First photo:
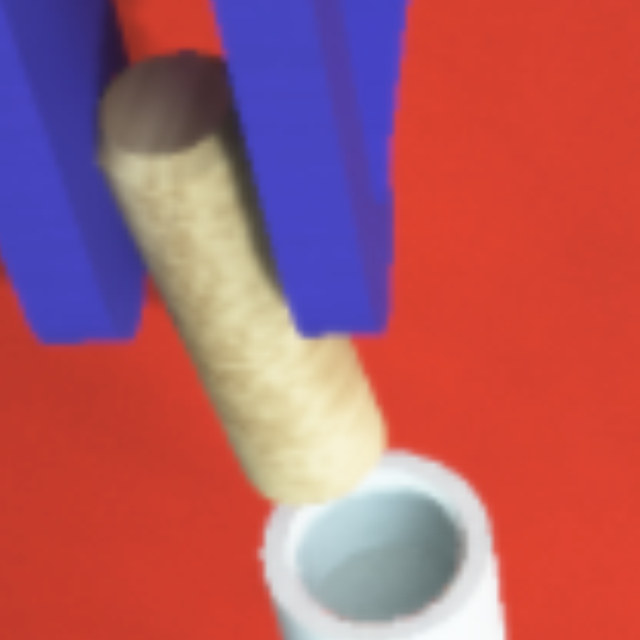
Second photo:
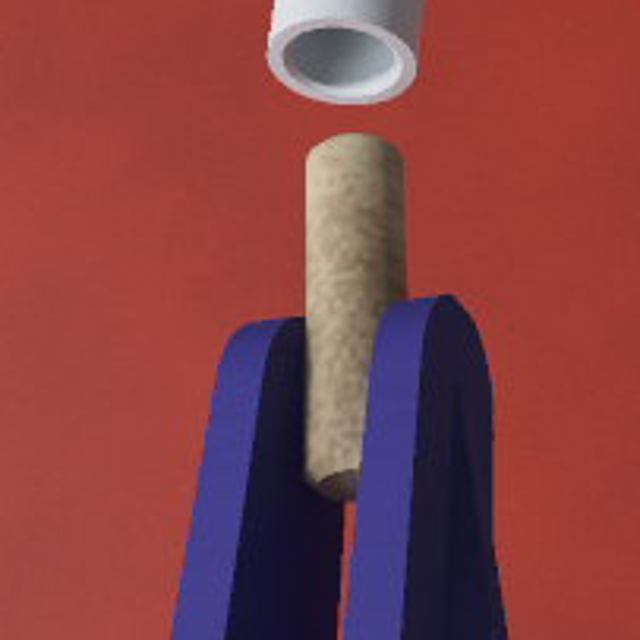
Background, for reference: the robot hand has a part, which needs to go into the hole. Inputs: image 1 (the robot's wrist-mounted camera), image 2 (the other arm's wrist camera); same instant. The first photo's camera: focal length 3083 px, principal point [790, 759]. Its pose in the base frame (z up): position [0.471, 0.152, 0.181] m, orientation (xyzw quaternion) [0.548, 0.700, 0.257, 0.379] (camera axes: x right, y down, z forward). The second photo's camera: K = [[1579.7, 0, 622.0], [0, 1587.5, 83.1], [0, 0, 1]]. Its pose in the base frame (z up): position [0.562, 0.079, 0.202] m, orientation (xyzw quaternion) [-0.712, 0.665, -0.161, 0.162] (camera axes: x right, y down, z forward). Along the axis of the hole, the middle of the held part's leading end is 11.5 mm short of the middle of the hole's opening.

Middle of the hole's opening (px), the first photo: [377, 546]
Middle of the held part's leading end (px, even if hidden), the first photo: [316, 453]
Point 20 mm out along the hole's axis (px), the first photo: [343, 375]
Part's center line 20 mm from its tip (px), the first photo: [234, 264]
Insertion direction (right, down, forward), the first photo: [-0.01, 0.47, 0.88]
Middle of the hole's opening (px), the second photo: [342, 63]
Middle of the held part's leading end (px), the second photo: [354, 153]
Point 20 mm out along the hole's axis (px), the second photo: [320, 233]
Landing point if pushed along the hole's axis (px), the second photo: [365, 58]
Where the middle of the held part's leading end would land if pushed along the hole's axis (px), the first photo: [337, 548]

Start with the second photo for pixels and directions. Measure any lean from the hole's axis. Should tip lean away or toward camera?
toward

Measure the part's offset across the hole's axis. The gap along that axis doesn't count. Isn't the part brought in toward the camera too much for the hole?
Yes

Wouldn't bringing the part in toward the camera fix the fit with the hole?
No

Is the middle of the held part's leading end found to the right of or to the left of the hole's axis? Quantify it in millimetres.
2 mm right

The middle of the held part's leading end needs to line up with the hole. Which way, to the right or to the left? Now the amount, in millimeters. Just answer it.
2 mm left

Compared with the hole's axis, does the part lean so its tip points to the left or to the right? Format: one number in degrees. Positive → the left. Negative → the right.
6

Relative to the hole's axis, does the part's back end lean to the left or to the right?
Right
